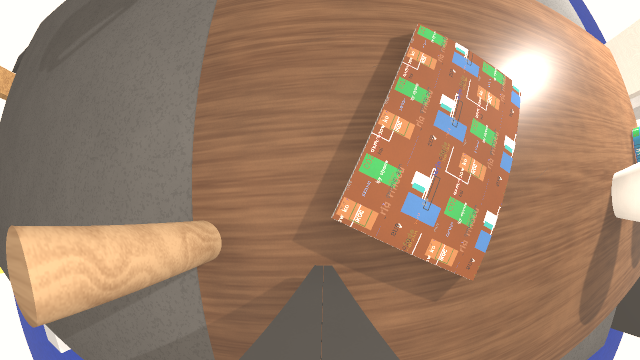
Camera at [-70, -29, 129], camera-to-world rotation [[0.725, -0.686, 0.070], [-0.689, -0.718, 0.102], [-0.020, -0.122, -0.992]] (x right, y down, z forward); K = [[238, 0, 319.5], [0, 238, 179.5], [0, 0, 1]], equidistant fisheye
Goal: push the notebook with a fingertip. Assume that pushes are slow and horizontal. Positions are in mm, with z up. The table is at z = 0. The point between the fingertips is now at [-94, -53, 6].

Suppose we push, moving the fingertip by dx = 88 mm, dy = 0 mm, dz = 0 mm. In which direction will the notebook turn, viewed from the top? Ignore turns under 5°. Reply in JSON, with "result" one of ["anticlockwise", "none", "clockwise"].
{"result": "none"}

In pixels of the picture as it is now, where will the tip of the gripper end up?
[435, 158]
